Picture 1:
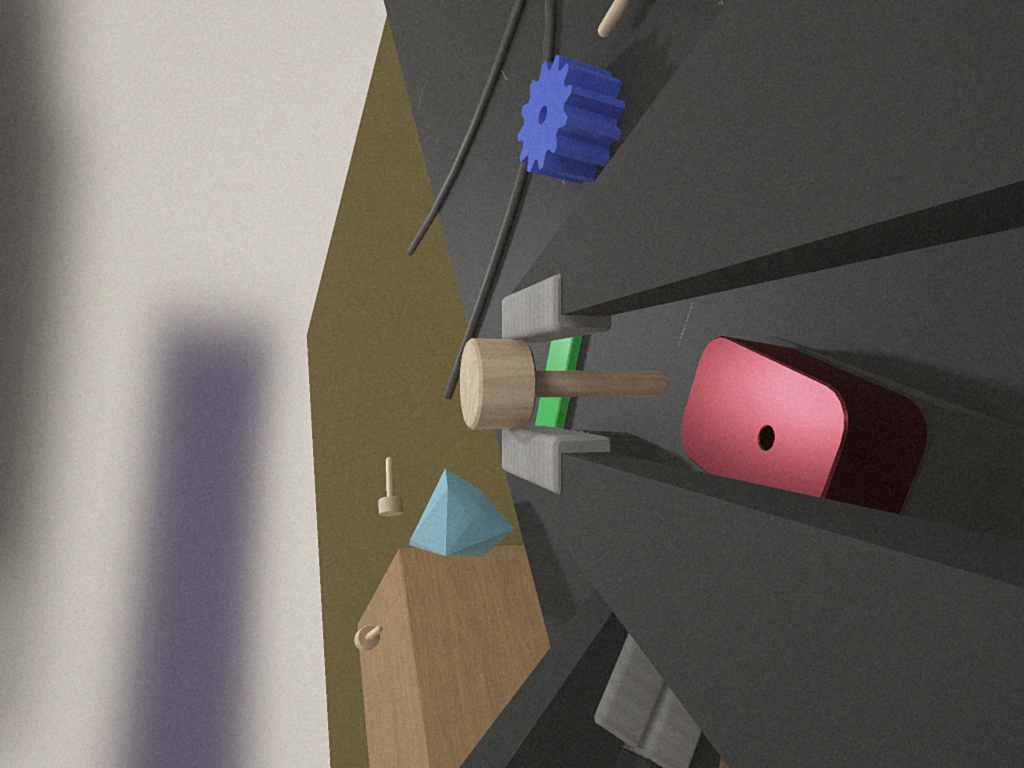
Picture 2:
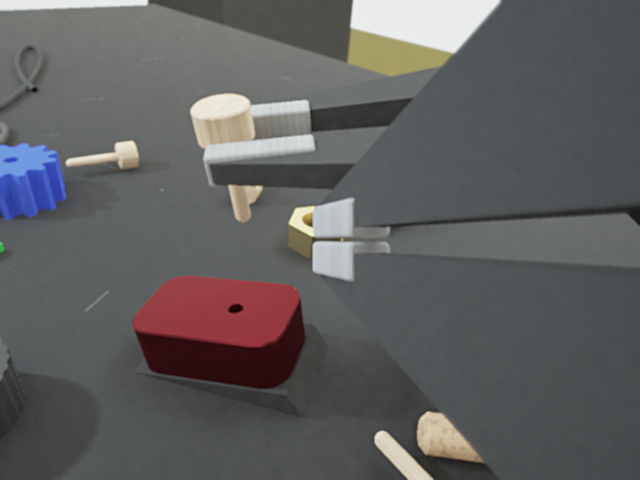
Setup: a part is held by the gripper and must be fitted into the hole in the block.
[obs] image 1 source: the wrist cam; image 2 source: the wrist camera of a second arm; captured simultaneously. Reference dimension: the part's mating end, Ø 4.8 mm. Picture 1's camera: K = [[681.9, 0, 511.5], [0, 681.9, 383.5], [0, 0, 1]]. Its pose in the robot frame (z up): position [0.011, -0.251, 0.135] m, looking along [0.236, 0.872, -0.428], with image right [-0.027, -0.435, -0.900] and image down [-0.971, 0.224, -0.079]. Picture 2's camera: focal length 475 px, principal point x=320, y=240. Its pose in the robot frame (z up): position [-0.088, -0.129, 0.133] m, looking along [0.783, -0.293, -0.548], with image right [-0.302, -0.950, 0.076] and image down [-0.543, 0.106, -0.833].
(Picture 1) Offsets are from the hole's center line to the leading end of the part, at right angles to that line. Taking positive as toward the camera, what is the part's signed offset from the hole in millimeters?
+7 mm
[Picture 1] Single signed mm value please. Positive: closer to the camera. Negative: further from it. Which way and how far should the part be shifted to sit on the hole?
-7
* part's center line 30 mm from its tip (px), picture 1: x=516, y=383
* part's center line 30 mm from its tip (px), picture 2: x=226, y=134
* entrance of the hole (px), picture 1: x=766, y=437
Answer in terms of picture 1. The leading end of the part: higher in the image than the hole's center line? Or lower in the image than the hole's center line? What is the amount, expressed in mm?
higher, 8 mm
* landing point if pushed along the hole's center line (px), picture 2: x=257, y=292
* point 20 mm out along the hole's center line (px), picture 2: x=224, y=258
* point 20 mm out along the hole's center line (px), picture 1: x=682, y=427
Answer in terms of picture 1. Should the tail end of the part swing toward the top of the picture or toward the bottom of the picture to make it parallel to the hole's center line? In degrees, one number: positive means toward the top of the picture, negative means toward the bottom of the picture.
8
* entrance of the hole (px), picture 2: x=235, y=308
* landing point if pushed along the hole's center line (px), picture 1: x=792, y=402
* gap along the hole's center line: 29 mm
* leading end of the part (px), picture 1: x=667, y=383
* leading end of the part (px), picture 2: x=244, y=220
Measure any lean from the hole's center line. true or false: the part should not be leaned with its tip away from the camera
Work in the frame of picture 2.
true
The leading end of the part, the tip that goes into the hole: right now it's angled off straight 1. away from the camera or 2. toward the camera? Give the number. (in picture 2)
1
